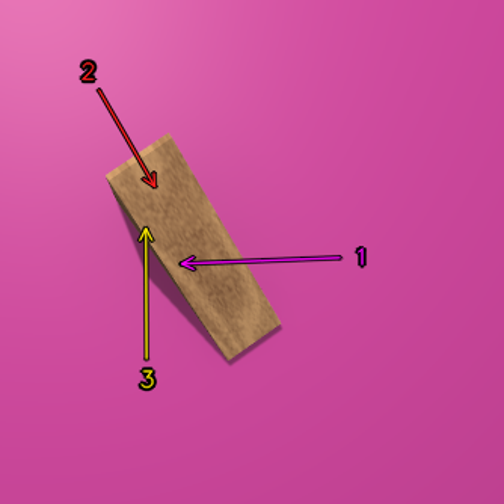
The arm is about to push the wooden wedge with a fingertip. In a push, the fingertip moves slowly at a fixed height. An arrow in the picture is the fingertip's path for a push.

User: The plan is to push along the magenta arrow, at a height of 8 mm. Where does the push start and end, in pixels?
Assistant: From (339, 257) to (181, 263)

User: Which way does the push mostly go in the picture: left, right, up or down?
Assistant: left

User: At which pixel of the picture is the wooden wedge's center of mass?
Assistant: (182, 233)

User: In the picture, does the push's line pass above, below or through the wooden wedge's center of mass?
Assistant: Below it

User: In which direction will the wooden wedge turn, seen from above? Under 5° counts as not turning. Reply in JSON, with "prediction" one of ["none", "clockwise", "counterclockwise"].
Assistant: {"prediction": "clockwise"}
